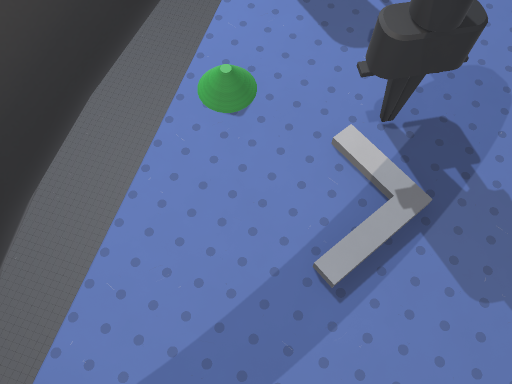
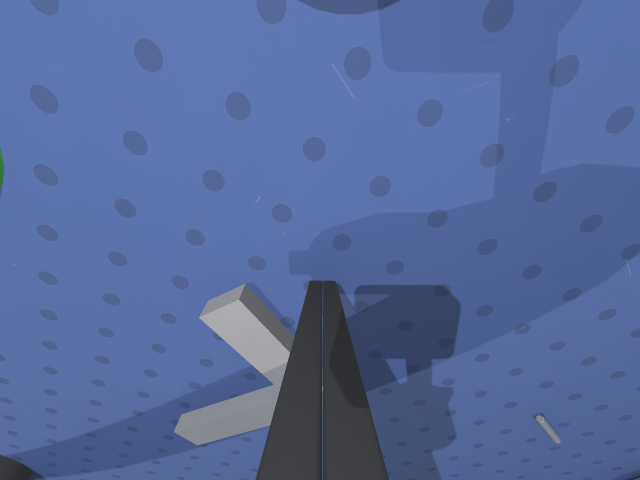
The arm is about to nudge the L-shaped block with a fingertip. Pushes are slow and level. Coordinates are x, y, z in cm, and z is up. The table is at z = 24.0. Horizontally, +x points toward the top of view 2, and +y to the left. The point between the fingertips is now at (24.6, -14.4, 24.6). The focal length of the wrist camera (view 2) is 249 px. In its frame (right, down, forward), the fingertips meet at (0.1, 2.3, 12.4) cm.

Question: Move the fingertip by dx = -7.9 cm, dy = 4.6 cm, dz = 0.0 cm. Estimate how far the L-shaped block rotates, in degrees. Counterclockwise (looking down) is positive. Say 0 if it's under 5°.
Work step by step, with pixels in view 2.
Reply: The push goes from (322, 285) to (252, 377).
In view 2, it goes mostly down.
The center of mass is at (259, 388).
The push's line passes left of the center of mass.
Pushing down, left of the center of mass, turns it counterclockwise.
Answer: 14
